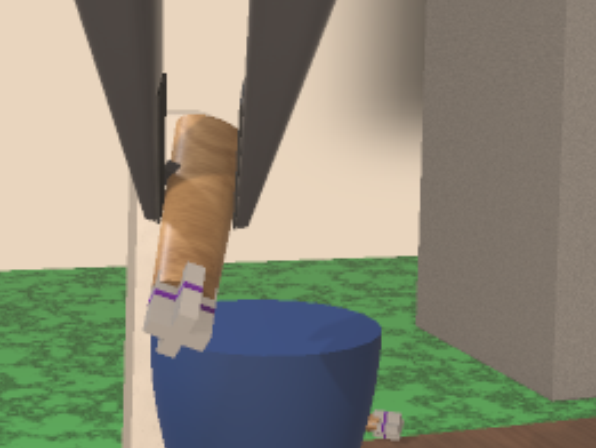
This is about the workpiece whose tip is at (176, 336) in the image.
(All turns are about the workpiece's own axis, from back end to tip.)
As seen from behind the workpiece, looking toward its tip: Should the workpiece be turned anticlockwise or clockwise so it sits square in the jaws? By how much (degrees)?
Clockwise, 20°
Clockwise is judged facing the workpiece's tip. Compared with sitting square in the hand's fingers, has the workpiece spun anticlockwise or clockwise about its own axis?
Clockwise
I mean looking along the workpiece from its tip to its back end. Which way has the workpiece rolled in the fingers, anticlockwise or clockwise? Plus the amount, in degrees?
Clockwise, 20°
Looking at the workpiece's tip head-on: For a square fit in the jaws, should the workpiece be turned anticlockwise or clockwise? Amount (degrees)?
Anticlockwise, 20°
